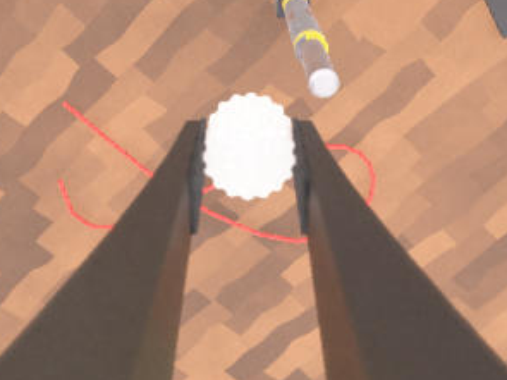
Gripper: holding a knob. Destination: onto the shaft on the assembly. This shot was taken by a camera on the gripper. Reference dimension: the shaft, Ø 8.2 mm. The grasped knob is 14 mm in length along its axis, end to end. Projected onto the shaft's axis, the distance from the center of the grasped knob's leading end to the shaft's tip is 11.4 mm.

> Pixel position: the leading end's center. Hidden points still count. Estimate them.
(249, 132)
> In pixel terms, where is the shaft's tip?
(324, 85)
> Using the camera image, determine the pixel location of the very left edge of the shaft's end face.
(313, 87)
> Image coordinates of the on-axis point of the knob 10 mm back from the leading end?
(249, 150)
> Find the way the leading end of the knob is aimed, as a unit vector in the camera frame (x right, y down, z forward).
[0.01, -0.32, 0.95]
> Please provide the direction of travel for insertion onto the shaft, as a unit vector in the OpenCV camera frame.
[0.00, -0.33, 0.94]
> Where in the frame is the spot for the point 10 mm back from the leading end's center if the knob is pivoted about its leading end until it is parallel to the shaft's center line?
(249, 150)
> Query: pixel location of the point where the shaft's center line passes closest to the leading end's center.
(330, 101)
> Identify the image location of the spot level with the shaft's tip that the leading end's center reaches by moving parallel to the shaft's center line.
(249, 114)
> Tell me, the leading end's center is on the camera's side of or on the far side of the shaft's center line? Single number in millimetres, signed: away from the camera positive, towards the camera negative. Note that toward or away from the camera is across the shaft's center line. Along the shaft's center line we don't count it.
5.0
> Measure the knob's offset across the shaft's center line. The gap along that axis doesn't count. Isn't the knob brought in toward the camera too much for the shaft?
No
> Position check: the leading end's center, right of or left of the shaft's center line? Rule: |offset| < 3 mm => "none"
left
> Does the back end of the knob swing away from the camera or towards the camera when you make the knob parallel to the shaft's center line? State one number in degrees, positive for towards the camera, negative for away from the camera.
-1
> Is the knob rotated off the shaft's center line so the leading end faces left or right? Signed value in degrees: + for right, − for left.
0
